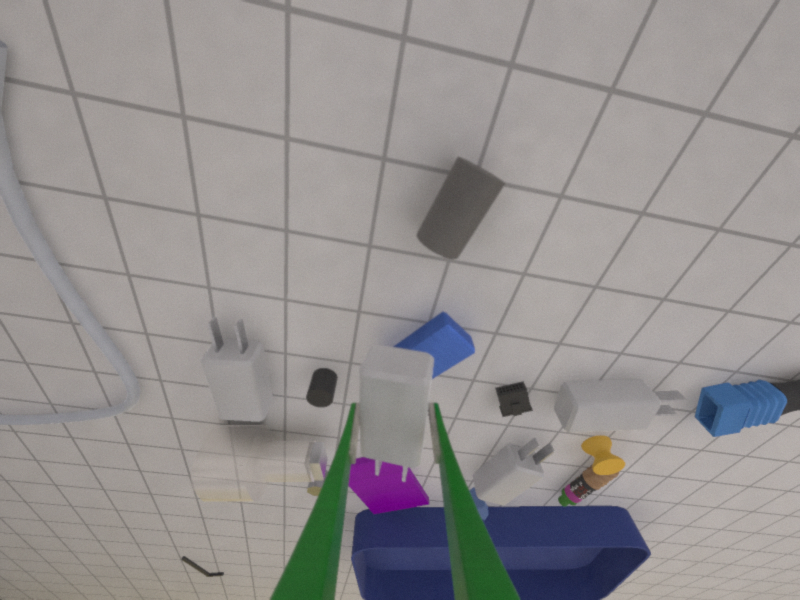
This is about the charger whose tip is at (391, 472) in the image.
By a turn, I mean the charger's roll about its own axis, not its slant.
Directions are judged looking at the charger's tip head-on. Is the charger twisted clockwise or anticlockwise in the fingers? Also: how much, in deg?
12 degrees anticlockwise
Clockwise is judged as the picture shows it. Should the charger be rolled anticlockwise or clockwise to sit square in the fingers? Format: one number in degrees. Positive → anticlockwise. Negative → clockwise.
12
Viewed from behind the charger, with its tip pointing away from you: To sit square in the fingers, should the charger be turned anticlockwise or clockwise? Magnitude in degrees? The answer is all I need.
12 degrees anticlockwise
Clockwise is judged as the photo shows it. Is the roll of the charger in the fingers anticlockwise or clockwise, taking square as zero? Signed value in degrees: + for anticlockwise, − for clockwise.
-12
